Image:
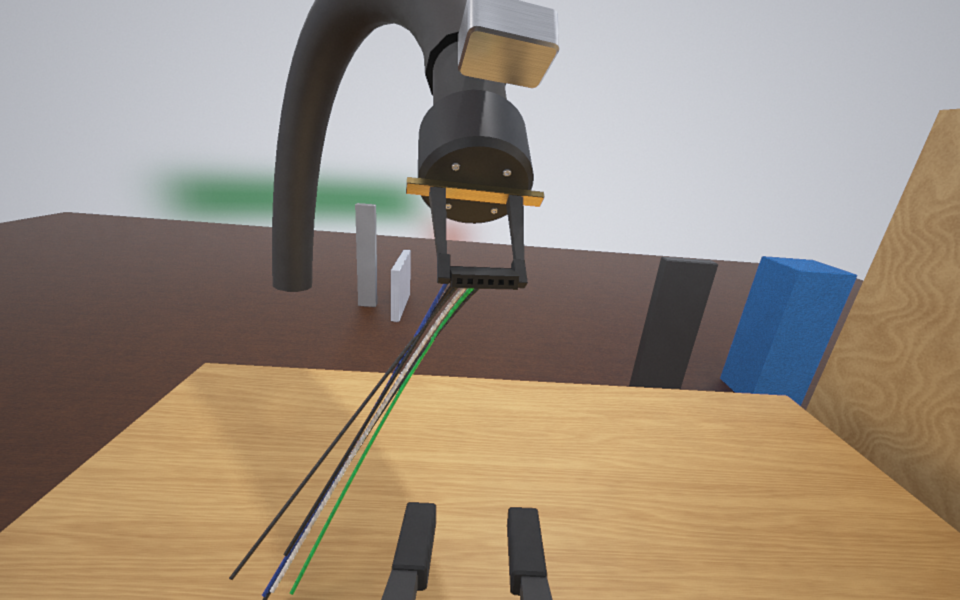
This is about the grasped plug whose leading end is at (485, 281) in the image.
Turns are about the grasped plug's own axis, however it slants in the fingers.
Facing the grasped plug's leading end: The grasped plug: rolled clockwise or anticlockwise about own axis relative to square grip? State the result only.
Anticlockwise
